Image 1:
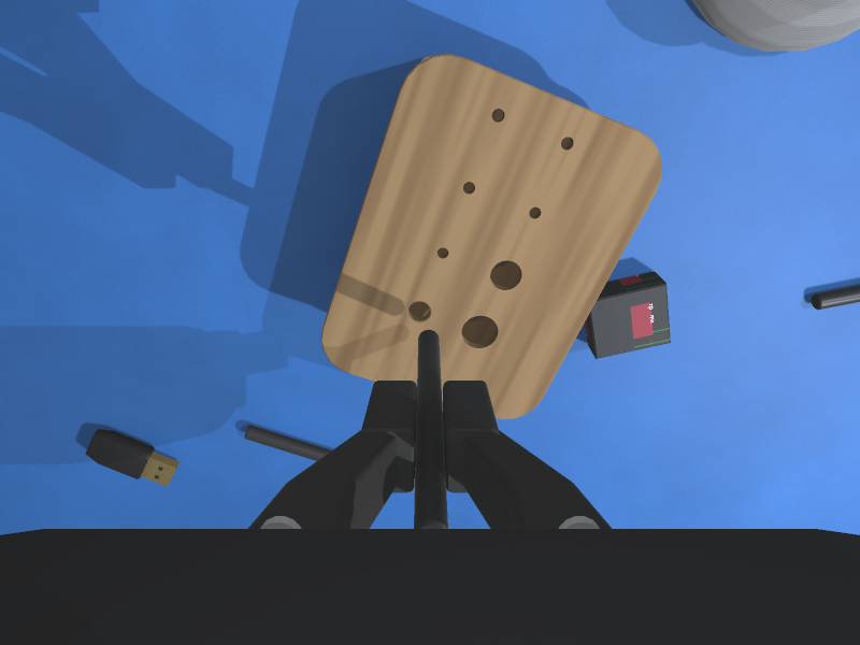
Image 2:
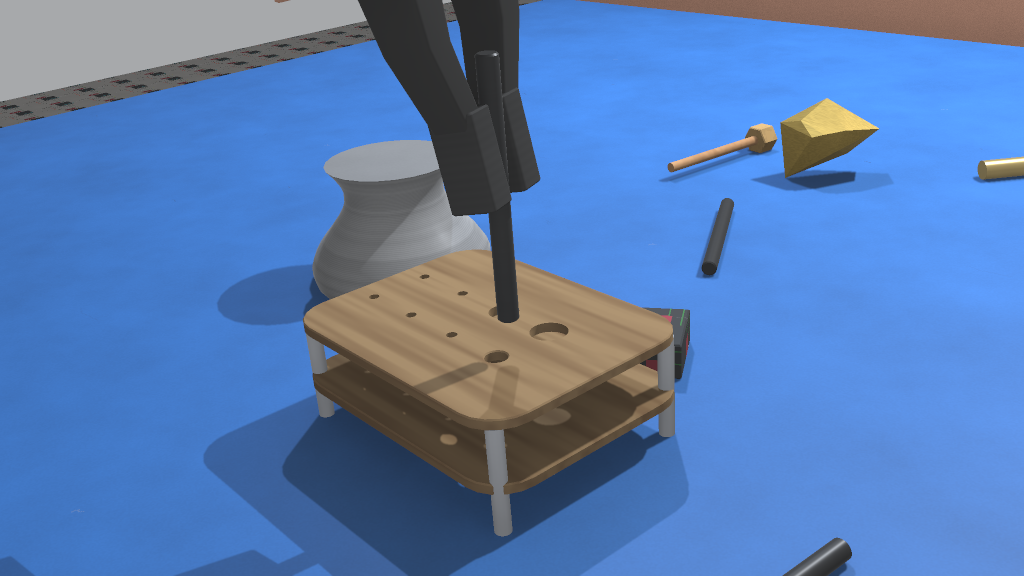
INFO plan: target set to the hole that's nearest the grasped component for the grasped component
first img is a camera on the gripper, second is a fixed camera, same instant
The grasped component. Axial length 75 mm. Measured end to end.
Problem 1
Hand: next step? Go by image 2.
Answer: Shift the grasped component 4 mm left and 1 mm towards the camera. Then slide it straight in.
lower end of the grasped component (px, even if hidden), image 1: [428, 338]
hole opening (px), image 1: [419, 311]
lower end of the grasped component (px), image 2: [508, 319]
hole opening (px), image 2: [496, 356]
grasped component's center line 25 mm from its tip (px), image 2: [501, 236]
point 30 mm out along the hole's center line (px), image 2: [487, 260]
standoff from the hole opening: 11 mm
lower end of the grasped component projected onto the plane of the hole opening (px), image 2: [511, 353]
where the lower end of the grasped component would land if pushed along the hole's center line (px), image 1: [428, 321]
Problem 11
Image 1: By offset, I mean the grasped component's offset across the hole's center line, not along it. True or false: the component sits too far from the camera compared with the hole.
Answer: True
